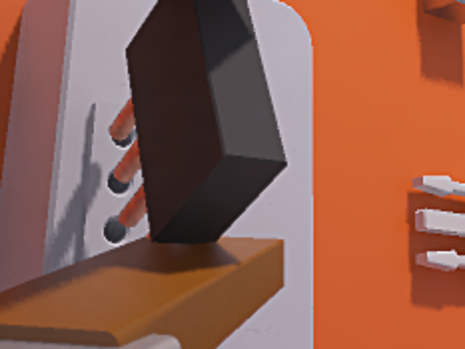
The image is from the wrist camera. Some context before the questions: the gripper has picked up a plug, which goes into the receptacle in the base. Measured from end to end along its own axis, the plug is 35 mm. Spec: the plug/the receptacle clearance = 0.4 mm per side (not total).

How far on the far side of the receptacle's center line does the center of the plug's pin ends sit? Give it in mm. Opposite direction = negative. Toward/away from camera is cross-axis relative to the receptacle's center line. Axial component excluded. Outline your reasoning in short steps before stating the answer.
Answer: Leading end at (125, 195), receptacle at (118, 206)
Gap along the axis ≈ 7.8 mm
Pushed straight in, it lands at (101, 204)
Its miss has a component of 15.6 px toward the camera
Scale that way ≈ 5.8 px/mm
Offset = 15.6 / 5.8 = 2.7 mm
Final answer: -2.7
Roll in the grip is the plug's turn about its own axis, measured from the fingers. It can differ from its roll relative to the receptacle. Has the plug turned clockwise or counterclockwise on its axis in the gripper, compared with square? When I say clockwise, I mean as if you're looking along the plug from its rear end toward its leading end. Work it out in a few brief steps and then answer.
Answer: Across its leading end, its midline runs from (115, 195) to (135, 196)
Square in the fingers, that would run from (115, 197) to (134, 194)
So it's rolled about 12° clockwise
Final answer: Clockwise
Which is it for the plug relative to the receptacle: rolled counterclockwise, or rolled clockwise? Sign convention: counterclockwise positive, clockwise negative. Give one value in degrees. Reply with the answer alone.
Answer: 1
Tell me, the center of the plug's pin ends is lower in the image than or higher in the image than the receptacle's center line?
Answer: Higher
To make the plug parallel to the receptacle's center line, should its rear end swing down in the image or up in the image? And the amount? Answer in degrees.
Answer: Down, 21 degrees
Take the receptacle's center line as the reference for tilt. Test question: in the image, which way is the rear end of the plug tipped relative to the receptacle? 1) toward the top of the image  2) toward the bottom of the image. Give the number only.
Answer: 1
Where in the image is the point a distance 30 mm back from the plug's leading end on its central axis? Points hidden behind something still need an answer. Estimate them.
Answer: (215, 79)
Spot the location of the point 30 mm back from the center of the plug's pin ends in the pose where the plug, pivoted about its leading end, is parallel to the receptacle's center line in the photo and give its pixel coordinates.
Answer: (238, 154)
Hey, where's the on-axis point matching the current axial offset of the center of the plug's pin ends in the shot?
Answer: (142, 197)
